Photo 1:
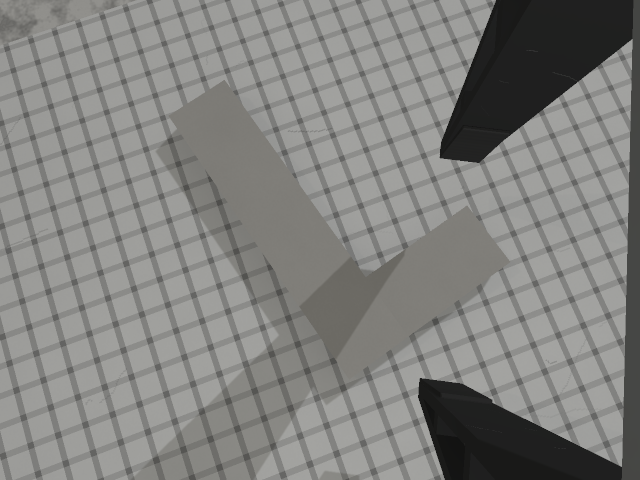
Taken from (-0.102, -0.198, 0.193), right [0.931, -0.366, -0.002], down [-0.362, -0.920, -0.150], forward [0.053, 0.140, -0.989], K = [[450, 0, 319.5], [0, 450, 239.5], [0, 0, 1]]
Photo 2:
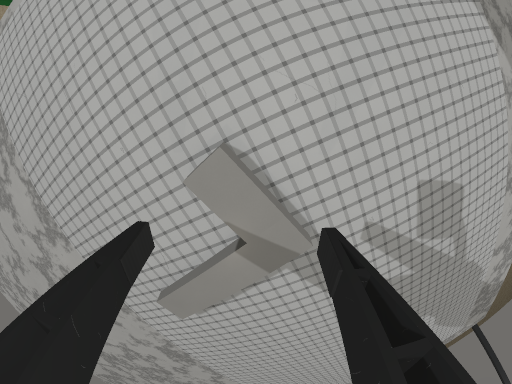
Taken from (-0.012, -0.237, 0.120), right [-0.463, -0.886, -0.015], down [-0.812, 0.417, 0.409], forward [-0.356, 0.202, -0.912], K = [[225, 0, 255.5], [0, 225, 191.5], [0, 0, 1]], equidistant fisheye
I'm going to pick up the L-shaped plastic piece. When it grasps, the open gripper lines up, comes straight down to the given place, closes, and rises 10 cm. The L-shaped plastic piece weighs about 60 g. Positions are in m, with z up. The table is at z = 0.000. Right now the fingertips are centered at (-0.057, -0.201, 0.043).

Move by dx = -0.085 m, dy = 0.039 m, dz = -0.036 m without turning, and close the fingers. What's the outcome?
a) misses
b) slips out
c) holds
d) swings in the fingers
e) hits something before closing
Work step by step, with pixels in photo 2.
Open fingertips: (204, 302) and (296, 305)
Their height above the table: 0.007 m
Way in: a finger hits the L-shaped plastic piece at (202, 302).
Answer: e
